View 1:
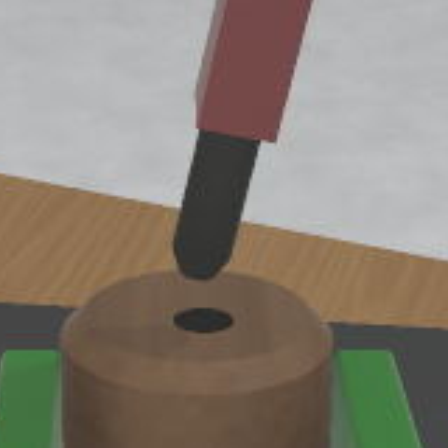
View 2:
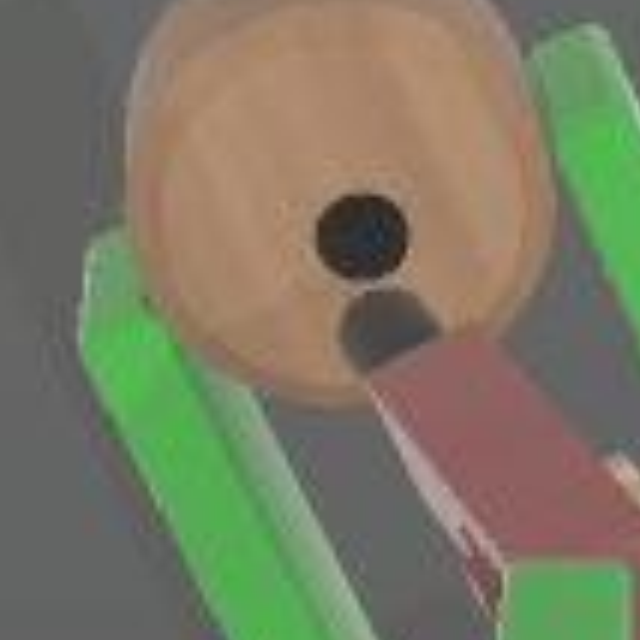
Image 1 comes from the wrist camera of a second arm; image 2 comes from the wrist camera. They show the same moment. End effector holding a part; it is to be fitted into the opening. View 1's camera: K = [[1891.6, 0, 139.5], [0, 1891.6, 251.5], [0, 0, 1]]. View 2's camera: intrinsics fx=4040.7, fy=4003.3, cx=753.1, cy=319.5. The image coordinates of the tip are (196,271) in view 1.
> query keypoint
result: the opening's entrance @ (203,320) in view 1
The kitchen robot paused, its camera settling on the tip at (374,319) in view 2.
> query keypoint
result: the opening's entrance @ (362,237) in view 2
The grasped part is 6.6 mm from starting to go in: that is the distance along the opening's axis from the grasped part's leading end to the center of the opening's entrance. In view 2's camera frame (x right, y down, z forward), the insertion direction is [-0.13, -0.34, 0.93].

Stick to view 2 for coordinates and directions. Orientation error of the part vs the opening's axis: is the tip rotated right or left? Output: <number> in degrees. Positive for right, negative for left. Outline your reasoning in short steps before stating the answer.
Tip at (374,319)
30 mm back along its center line: (512,487)
If it were straight, that would be at (398,499)
The difference has a component of 114.4 px right
At about 17.73 px/mm, that's 114.4 / 17.73 = 6.5 mm
Its back end leans asin(6.5 / 30) = 13° that way, so its tip points left
So: -13

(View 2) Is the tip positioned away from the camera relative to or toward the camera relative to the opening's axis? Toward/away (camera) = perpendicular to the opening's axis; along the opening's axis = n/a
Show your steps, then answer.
View 2: tip at (374,319), opening at (362,237)
View 1: tip at (196,271), opening at (203,320)
Let g be the gap along the axis, d the offset away from view 2's camera, and s the offset to the right in view 2
s ≈ 0.1 mm
In view 2 it looks 5.3 mm out along the axis: 0.33 g + 0.95 d = 5.3
In view 1 it looks 4.7 mm out along the axis: 0.91 g - 0.39 d - 0.11 s = 4.7
Solving: g = 6.6 mm, d = 3.3 mm
So: Away
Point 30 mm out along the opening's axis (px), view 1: (207,32)
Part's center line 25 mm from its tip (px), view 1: (254,36)
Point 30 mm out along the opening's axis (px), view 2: (384,403)
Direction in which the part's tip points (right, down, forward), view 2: [-0.34, -0.32, 0.88]
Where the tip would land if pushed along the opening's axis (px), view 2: (370,284)
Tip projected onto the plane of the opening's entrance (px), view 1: (195,333)

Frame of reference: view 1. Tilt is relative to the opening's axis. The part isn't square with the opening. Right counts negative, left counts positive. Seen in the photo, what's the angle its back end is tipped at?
-12°

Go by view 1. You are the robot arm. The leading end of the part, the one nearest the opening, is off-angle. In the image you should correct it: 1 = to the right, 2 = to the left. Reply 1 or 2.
1
